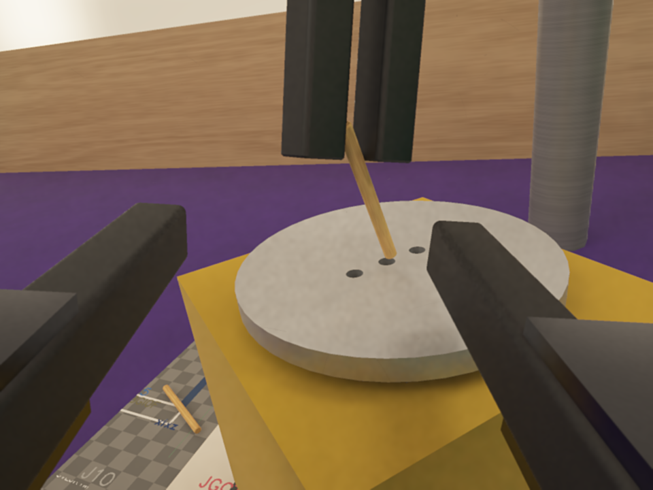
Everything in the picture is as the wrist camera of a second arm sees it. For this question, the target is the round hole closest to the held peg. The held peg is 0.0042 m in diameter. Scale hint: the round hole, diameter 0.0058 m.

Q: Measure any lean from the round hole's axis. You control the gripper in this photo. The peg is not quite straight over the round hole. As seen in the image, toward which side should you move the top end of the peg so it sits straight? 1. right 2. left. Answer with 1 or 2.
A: 1
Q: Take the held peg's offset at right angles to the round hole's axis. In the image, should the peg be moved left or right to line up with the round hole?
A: Left
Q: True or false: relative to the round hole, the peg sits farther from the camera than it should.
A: False
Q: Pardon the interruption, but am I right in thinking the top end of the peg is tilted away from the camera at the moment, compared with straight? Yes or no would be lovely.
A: No
